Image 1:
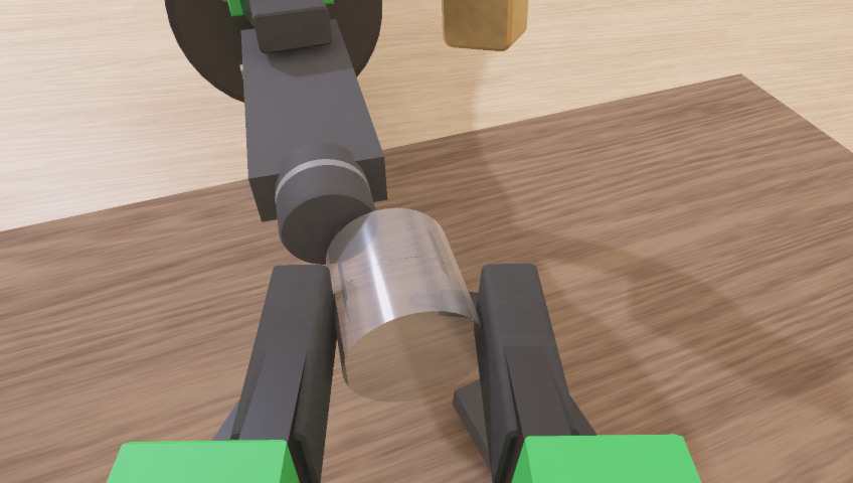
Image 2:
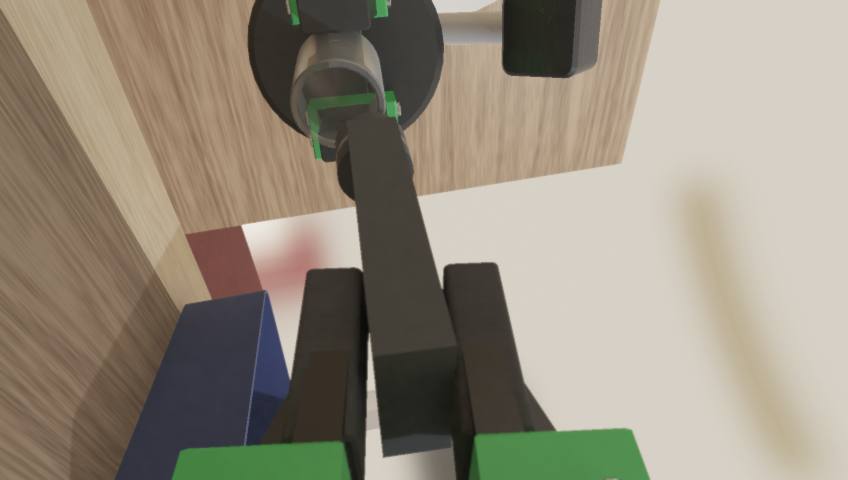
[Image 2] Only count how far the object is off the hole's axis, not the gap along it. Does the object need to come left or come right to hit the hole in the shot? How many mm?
Left, 7 mm

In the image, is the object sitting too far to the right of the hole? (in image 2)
Yes

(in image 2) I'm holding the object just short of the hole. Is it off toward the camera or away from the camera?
It's off away from the camera.

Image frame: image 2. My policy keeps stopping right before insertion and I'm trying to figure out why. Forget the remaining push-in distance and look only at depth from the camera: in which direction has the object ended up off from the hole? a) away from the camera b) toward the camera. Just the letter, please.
a

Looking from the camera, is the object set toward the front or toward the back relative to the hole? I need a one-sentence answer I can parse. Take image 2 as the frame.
It is set toward the back.

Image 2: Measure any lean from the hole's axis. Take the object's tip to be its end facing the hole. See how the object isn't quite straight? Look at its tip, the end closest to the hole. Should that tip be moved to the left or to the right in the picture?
Right

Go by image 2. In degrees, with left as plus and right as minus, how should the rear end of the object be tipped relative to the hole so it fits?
+2°
